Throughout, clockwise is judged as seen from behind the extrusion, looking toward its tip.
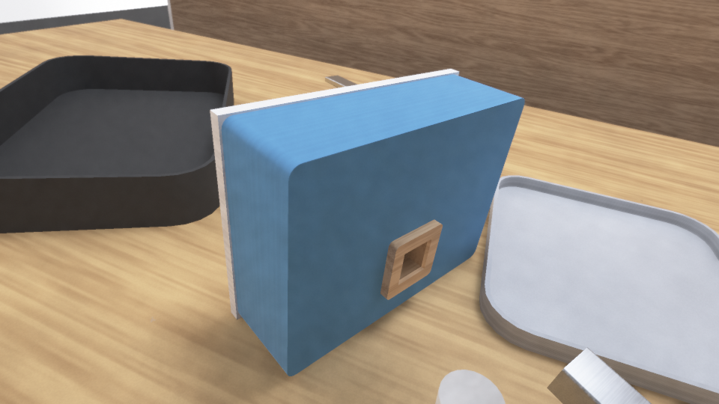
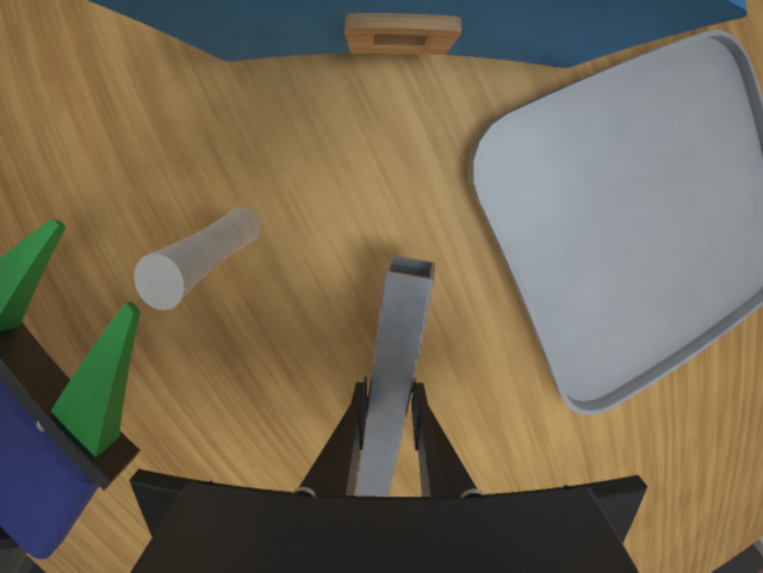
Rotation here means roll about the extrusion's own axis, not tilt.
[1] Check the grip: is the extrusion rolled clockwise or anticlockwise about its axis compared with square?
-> Anticlockwise
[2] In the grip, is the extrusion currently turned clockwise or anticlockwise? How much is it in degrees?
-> 7 degrees anticlockwise
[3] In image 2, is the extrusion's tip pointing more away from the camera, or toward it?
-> Toward
